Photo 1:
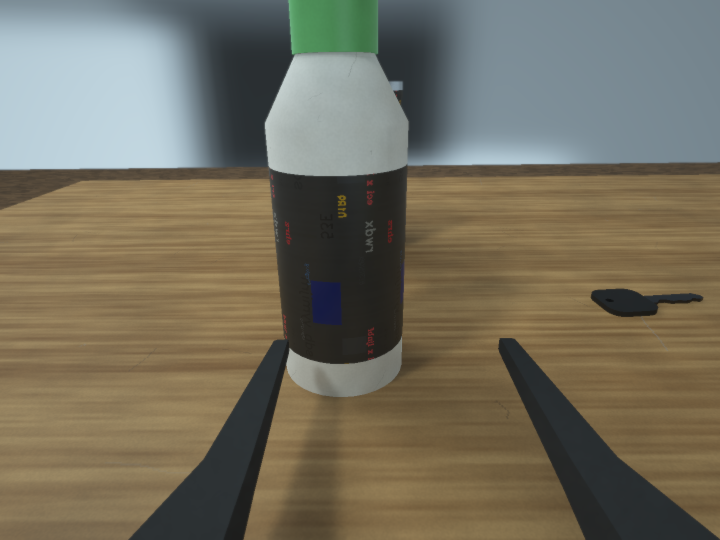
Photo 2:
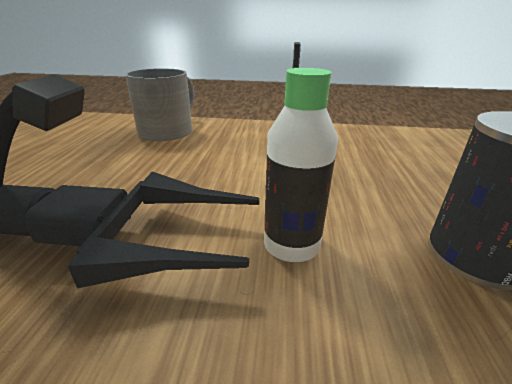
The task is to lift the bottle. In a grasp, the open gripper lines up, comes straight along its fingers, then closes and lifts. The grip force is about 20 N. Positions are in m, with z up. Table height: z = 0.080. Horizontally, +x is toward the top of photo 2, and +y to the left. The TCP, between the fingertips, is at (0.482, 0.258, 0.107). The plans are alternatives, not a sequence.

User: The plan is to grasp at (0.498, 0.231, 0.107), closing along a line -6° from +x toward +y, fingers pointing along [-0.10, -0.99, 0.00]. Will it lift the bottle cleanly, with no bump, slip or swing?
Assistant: Yes

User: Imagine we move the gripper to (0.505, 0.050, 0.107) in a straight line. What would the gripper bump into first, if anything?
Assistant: The bottle

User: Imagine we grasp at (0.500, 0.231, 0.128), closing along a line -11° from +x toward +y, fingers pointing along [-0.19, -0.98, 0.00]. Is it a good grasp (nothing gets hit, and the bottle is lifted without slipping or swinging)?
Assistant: Yes.

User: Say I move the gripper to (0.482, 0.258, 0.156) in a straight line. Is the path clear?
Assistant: Yes.
